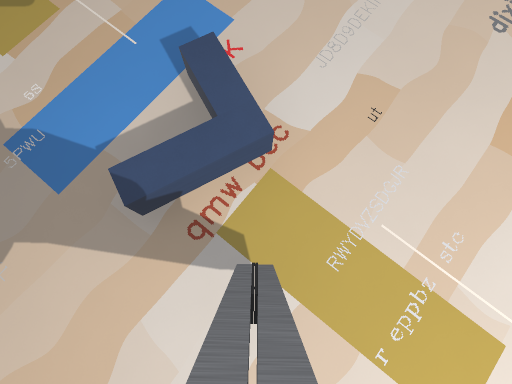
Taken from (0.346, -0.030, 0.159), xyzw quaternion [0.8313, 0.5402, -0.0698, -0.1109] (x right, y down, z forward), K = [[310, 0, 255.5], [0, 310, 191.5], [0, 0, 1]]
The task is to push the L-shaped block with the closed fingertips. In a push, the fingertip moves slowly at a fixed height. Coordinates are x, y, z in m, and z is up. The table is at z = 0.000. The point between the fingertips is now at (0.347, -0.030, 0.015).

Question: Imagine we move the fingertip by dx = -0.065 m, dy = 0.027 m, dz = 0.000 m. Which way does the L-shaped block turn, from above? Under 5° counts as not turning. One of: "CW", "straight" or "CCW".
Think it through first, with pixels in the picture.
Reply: The push goes from (254, 275) to (251, 131).
In the picture, it goes mostly up.
The center of mass is at (205, 130).
The push's line passes right of the center of mass.
Pushing up, right of the center of mass, turns it counterclockwise.
Answer: CCW
